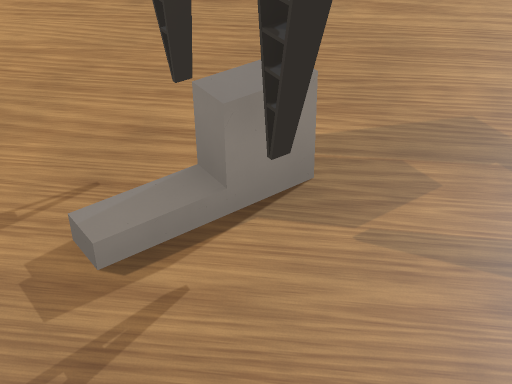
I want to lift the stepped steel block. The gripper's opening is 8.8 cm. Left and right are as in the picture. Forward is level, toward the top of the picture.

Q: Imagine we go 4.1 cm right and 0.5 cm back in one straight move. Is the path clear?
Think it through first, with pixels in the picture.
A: Path of the gripper's tip: (226, 114) to (310, 118)
Height above the table: 4.1 cm to 4.1 cm
Nothing is in the way.
Answer: Yes.
